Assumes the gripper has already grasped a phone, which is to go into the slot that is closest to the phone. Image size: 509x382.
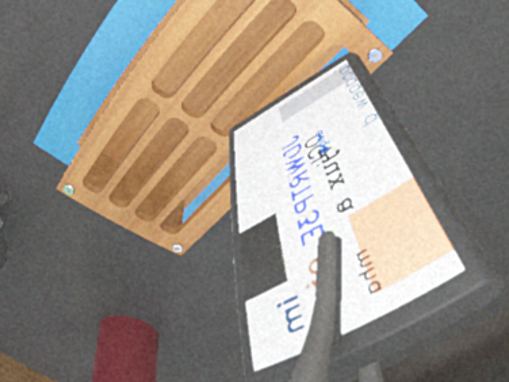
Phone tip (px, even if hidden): (294, 99)
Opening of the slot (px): (292, 102)
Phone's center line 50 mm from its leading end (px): (316, 181)
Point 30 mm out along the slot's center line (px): (300, 146)
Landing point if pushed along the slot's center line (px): (293, 95)
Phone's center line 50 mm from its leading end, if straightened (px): (311, 184)
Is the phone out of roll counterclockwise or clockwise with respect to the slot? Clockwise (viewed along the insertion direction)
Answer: Clockwise
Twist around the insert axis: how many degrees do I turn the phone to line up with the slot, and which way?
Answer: 14.6°, counterclockwise
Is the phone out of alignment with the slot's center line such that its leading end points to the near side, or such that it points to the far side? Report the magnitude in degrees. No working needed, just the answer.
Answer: Far side, 0.5°
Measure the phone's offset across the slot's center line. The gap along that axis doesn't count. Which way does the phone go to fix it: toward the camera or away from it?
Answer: Away from the camera, 2.9 mm.
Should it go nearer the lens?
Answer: No
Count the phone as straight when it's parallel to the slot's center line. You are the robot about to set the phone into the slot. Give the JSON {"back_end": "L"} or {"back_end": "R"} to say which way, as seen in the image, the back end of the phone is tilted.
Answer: {"back_end": "R"}
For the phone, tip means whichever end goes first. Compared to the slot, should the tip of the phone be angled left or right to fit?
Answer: Right.
